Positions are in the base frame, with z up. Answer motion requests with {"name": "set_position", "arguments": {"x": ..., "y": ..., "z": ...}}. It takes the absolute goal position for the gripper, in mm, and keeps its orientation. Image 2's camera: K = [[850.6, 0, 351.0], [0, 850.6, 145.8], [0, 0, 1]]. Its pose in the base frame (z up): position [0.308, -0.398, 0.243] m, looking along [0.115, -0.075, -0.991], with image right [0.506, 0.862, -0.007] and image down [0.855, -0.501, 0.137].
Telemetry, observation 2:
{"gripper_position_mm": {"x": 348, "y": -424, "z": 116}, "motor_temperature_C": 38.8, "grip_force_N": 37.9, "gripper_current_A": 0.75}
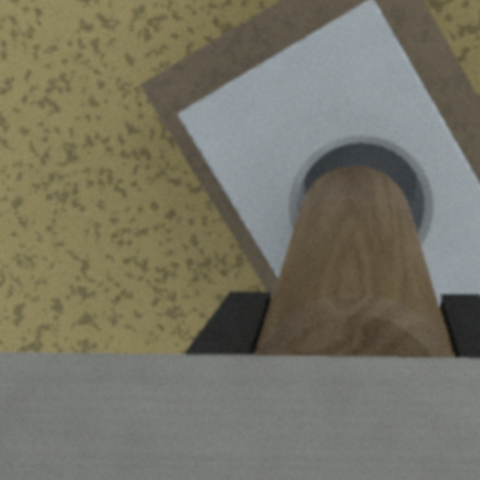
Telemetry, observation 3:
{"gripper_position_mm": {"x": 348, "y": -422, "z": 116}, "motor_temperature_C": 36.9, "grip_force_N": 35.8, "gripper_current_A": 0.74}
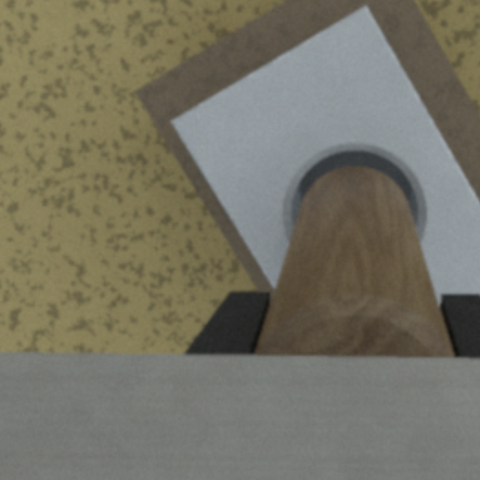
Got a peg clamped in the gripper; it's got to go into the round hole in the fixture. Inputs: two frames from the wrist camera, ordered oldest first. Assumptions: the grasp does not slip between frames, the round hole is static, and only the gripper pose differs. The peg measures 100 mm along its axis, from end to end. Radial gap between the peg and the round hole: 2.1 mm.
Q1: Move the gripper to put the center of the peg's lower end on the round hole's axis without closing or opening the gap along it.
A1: {"name": "set_position", "arguments": {"x": 347, "y": -422, "z": 116}}

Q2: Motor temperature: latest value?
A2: 36.9 C
